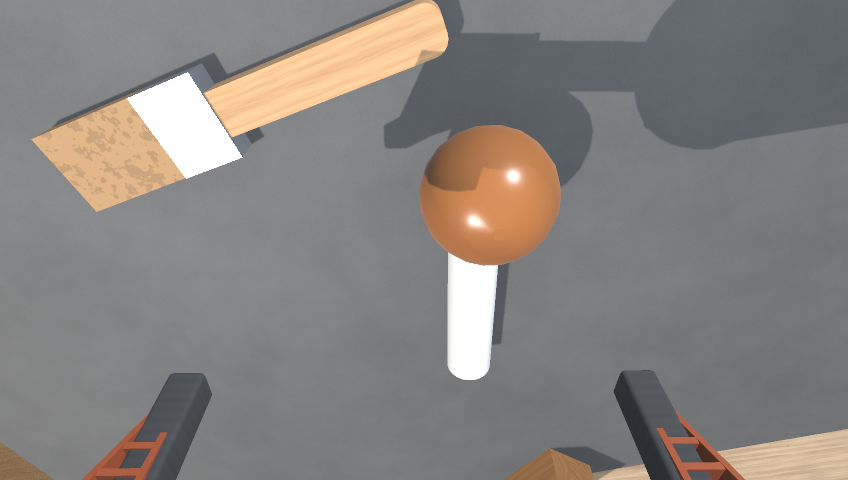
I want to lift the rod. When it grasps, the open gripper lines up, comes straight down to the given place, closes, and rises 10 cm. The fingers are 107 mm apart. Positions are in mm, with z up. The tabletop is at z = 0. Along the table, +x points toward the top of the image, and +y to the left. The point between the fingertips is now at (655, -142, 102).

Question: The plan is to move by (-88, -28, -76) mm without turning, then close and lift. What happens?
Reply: The fingers miss it, and close on air.

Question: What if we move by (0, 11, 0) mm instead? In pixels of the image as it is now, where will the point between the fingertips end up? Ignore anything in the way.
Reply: (373, 383)

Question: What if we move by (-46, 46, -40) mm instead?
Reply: (298, 377)

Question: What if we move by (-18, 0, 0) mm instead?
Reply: (415, 423)

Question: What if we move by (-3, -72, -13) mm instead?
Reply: (661, 347)

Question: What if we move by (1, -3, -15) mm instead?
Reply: (425, 336)

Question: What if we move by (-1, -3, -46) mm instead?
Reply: (422, 275)
